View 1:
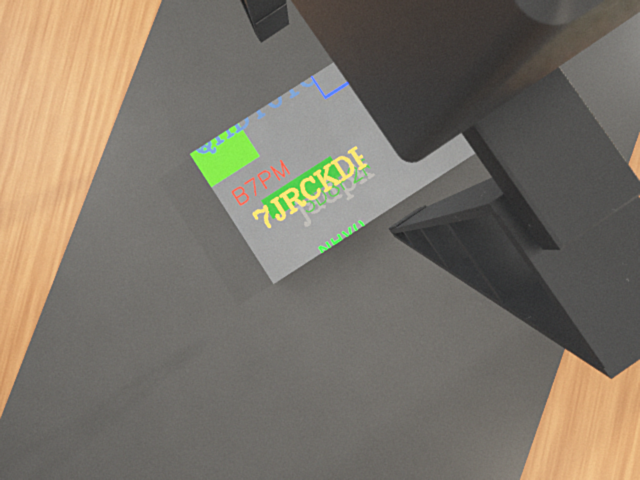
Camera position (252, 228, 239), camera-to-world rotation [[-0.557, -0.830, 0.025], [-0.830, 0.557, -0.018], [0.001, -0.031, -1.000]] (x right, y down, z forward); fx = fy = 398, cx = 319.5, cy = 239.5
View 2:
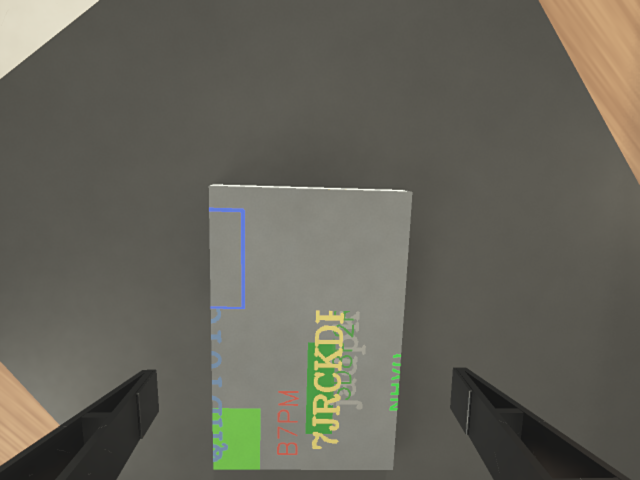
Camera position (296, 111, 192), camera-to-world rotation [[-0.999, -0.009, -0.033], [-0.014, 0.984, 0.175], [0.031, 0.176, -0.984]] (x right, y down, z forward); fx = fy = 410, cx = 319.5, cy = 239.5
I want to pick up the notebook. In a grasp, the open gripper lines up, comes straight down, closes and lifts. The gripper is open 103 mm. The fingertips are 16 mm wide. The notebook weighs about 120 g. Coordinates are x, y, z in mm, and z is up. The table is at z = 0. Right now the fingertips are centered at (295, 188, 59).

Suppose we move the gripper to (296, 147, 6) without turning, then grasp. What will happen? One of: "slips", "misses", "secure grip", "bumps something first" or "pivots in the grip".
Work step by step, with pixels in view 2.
Open fingertips: (191, 245) and (415, 246)
Their height above the table: 6 mm
Way in: clear.
The fingers overlap it by 5 mm from their tips.
Width at the pads: 88 mm
Once gripped, the pads press on it head-on.
Weight: about 120 g
Center of mass: (307, 333), 43 mm horizontally from the middle of where it's gripped
The pads can hold that.
Answer: secure grip

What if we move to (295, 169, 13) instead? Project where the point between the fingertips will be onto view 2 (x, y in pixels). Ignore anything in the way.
(306, 296)

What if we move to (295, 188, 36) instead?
(306, 358)

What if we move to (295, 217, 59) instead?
(305, 461)
